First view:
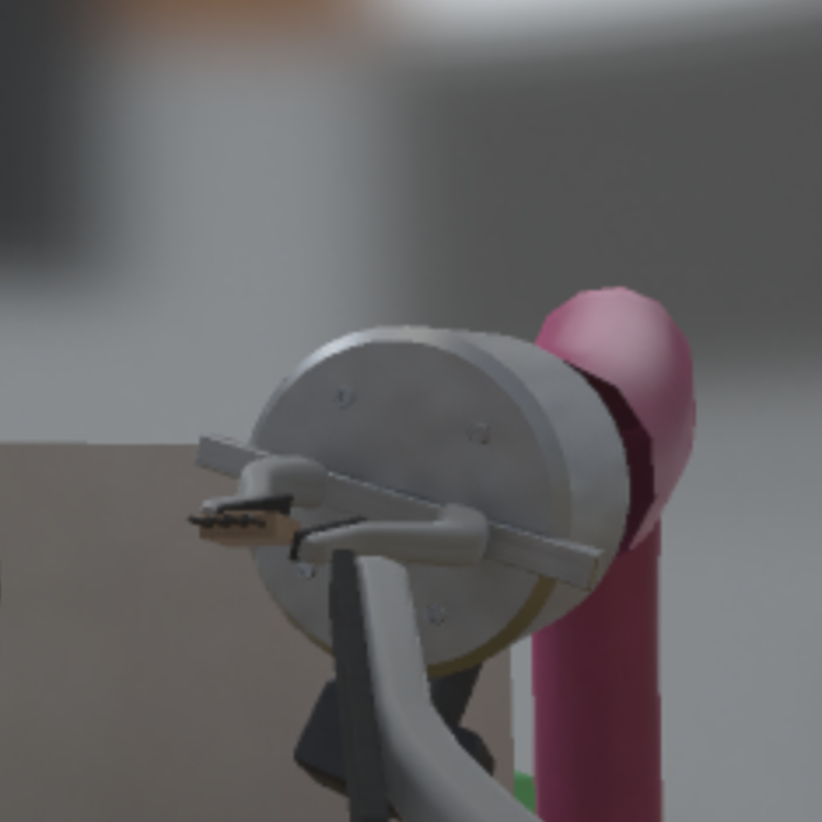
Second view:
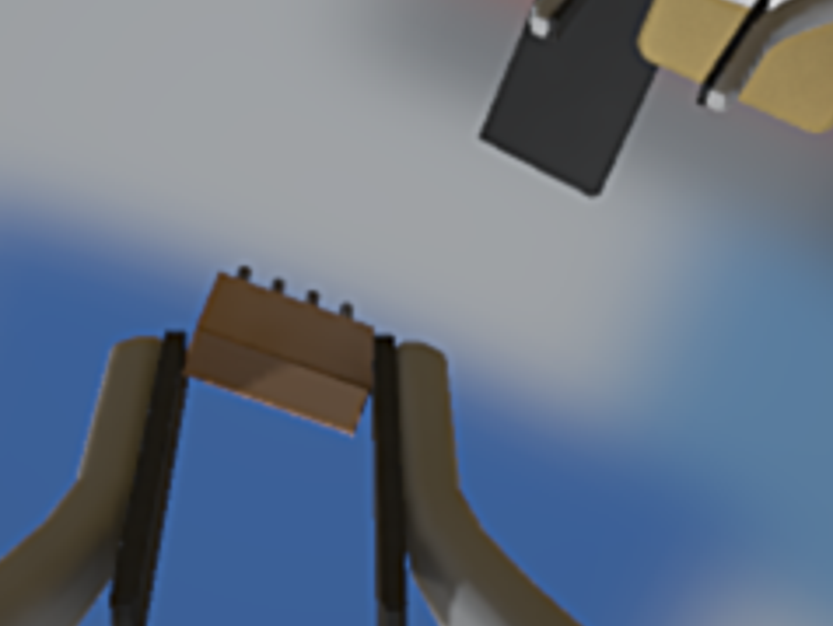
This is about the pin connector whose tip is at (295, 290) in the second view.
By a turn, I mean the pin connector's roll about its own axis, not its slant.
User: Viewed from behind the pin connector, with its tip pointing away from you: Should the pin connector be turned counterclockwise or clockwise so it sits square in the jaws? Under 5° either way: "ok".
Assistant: Counterclockwise
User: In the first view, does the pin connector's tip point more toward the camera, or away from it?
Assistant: Toward
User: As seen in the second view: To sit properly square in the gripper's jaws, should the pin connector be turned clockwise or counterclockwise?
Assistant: Counterclockwise
